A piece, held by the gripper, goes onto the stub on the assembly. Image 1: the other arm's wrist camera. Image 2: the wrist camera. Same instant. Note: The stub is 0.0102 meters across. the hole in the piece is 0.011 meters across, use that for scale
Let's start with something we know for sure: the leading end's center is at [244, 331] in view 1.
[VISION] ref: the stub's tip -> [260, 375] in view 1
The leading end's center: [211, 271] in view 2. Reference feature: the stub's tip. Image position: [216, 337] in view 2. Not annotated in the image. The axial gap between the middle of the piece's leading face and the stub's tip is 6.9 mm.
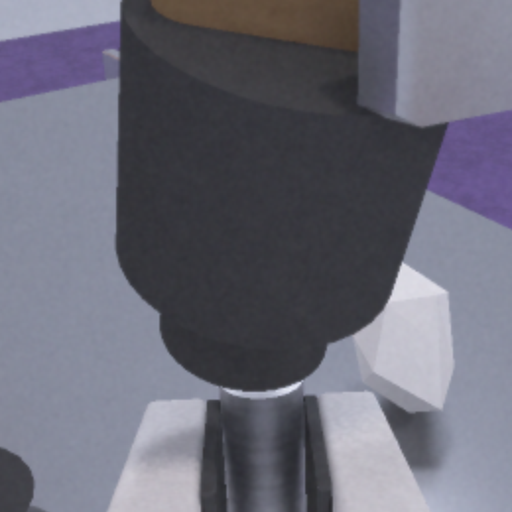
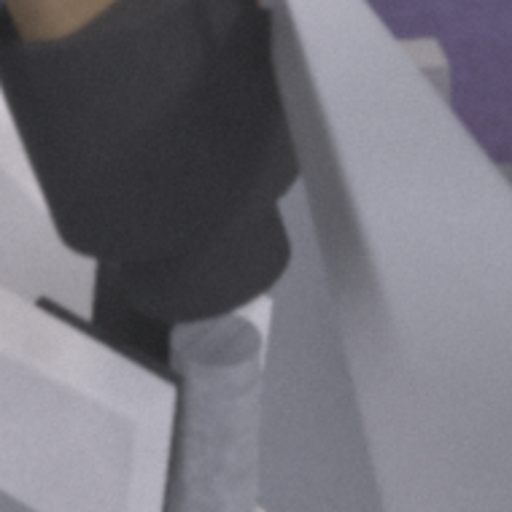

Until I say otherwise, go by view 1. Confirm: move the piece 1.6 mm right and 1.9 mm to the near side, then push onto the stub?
No. That move goes the wrong way. Tilt the piece's back end 10° left and 16° to the far side, pivoting on its leading end. Move the piece 1.6 mm right and 1.9 mm to the far side. Then push it straight on.
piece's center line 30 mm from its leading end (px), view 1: [288, 79]
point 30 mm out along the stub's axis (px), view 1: [249, 114]
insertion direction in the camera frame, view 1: [0.00, 0.85, 0.53]
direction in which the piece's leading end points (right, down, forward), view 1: [-0.19, 0.67, 0.72]
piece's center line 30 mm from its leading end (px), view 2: [123, 30]
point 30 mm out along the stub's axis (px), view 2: [222, 90]
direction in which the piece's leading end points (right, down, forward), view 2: [0.32, 0.91, 0.28]
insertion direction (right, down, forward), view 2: [0.00, 0.95, 0.32]
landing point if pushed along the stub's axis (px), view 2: [209, 324]
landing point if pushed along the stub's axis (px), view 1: [247, 384]
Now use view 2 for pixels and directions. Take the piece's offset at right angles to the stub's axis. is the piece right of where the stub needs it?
no
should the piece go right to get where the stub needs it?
yes
